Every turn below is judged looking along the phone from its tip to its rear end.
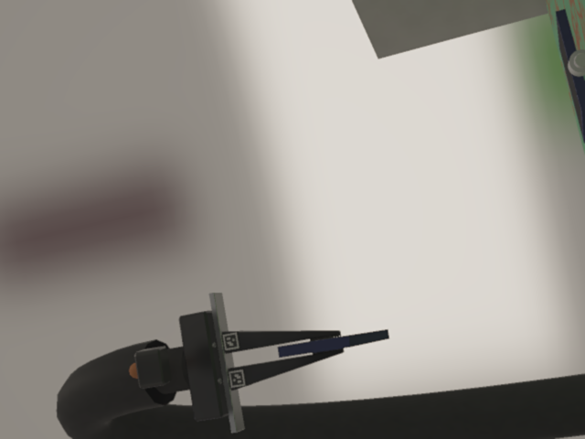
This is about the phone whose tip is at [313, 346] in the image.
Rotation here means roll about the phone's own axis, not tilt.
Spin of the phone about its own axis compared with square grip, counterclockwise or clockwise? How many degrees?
clockwise, 1.0°
